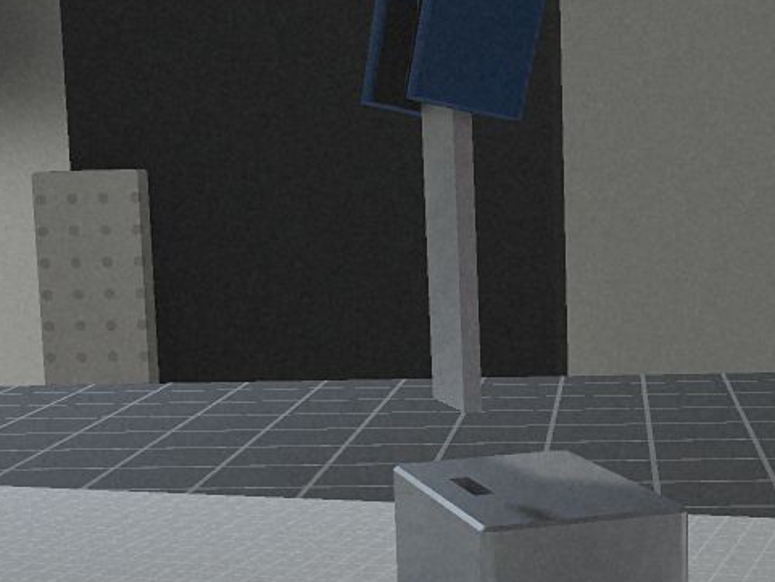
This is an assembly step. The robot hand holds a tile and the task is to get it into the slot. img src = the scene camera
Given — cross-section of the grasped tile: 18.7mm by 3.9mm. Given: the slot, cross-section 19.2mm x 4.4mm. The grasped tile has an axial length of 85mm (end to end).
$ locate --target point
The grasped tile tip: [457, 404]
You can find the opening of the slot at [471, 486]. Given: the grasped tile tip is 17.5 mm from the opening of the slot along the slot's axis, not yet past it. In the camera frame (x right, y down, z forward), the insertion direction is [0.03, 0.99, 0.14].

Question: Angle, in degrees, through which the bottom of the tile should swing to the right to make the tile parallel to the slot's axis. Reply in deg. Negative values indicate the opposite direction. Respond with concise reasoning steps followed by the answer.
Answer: Bottom at [457, 404]
50 mm back along its center line: [447, 164]
If it were straight, that would be at [449, 163]
The difference has a component of 1.6 px to the left
At about 4.89 px/mm, that's 1.6 / 4.89 = 0.3 mm
Its top leans asin(0.3 / 50) = 0° that way
Final answer: 0
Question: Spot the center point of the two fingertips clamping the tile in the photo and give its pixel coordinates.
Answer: [438, 110]
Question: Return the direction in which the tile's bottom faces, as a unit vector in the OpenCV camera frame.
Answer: [0.03, 0.98, 0.18]
